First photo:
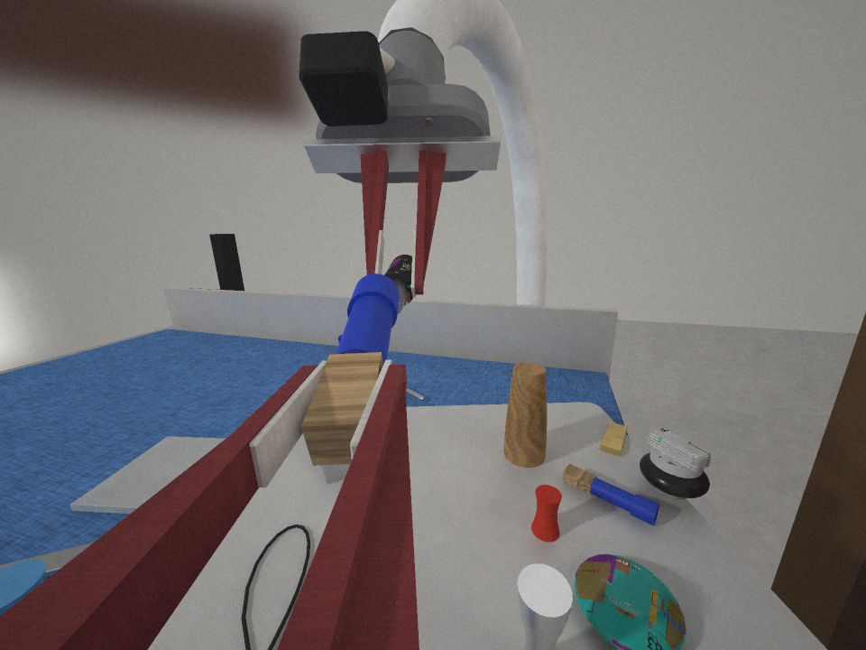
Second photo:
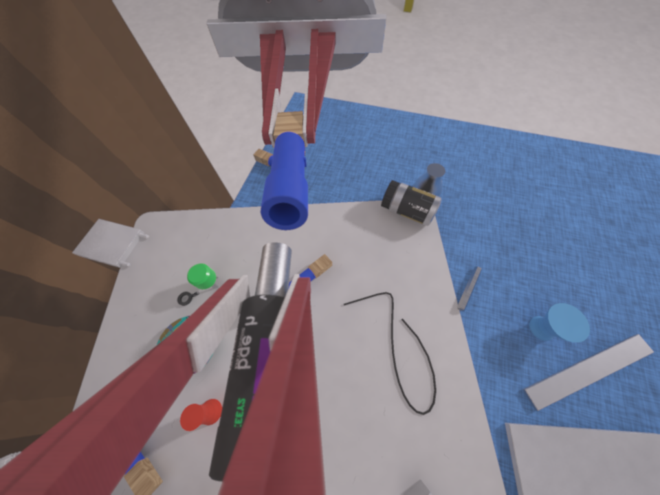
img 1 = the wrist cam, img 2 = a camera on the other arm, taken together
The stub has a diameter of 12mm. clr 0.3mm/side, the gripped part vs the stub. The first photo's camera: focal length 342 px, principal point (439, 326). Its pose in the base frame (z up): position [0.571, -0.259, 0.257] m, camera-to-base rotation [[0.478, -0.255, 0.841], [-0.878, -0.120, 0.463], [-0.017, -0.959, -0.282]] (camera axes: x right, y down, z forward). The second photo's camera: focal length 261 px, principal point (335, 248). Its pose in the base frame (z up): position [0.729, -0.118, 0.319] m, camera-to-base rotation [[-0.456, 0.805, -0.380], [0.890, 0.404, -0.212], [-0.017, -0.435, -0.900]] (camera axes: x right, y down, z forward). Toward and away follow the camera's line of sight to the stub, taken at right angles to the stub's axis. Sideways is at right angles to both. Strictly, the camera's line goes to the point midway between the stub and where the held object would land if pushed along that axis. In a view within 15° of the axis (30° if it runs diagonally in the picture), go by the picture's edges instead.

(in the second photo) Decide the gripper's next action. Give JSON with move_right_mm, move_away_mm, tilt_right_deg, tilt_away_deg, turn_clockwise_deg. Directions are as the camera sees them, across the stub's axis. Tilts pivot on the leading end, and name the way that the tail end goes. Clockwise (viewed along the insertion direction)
{"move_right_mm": -1.1, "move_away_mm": 9.4, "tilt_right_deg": 2, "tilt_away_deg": -8, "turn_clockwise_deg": 0}
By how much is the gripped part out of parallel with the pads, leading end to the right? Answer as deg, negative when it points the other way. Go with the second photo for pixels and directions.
3.6
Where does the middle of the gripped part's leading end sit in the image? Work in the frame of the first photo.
(377, 294)
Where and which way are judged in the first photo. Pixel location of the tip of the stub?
(390, 304)
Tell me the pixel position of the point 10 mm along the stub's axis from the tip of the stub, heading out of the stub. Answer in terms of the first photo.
(387, 311)
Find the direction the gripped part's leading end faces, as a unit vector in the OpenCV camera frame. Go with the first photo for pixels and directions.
[-0.05, -0.50, 0.86]
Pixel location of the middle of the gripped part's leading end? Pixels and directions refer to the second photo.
(284, 214)
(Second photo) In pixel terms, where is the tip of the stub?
(277, 250)
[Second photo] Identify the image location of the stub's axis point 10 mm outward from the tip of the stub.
(279, 230)
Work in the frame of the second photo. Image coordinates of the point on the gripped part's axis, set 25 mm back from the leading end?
(287, 178)
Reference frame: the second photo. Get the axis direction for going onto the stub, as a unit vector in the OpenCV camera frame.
[0.01, 0.84, -0.54]
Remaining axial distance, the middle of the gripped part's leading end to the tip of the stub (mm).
12 mm
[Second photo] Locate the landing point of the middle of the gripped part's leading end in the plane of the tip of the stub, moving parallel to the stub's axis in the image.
(281, 238)
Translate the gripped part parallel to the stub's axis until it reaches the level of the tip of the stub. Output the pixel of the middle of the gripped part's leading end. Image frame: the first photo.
(381, 286)
